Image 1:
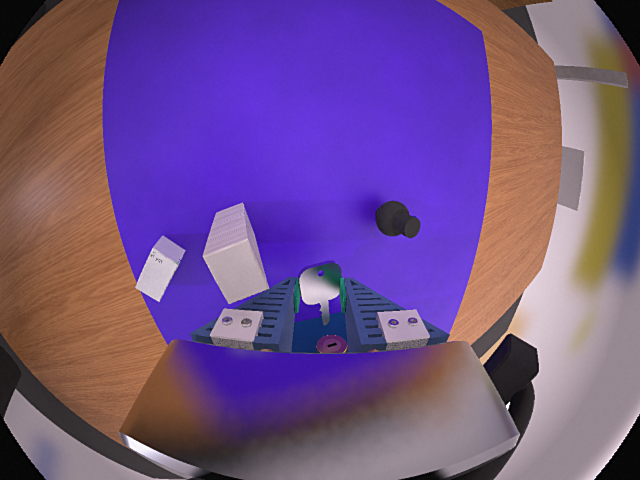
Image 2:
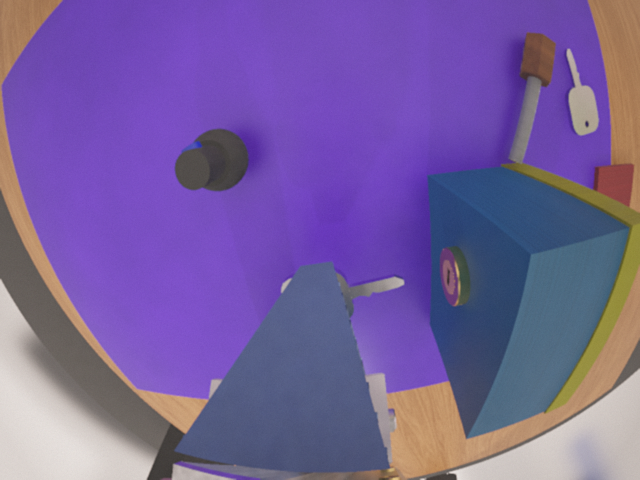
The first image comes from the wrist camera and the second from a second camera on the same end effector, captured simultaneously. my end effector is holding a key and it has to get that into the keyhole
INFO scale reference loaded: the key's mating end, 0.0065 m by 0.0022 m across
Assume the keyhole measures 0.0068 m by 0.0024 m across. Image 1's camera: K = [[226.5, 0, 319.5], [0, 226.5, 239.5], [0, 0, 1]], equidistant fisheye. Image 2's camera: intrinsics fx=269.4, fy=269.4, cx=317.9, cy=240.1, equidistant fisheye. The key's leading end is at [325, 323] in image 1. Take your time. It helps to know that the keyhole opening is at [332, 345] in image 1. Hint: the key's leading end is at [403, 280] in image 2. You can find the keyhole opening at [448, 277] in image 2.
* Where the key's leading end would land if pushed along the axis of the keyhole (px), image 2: [442, 273]
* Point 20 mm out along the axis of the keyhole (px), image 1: [333, 324]
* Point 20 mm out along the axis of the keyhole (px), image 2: [395, 286]
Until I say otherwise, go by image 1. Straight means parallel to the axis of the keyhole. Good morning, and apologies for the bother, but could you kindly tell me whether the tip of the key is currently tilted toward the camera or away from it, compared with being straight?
Away
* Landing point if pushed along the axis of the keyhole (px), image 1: [324, 339]
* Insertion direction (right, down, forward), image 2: [0.98, -0.15, -0.15]
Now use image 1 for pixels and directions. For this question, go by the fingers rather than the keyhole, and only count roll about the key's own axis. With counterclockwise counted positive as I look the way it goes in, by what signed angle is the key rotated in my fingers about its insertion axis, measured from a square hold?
21°
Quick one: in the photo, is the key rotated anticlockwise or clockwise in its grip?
It's rotated anticlockwise in its grip.
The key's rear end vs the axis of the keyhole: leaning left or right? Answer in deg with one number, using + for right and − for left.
-5
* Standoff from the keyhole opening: 15.8 mm
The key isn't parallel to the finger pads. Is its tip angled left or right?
Right
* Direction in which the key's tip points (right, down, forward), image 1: [0.08, 0.91, 0.40]
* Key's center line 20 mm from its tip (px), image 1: [322, 301]
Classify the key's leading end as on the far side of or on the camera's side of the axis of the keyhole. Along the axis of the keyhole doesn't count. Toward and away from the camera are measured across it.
Far side
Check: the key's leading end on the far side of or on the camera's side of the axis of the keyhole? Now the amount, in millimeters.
5.2 mm to the far side
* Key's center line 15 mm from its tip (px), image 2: [365, 289]
